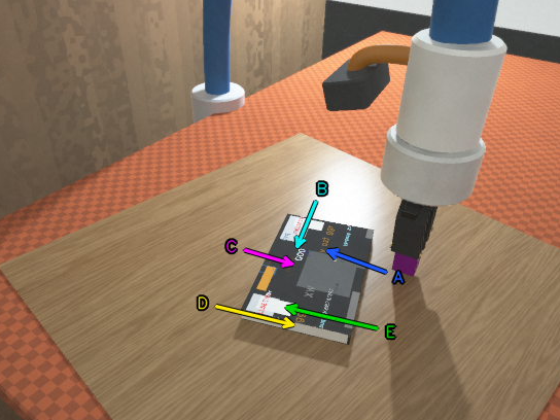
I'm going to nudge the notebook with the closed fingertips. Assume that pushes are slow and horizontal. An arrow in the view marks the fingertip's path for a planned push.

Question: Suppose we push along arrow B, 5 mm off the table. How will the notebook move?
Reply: It slides, and turns counterclockwise by about 10° (seen from above).
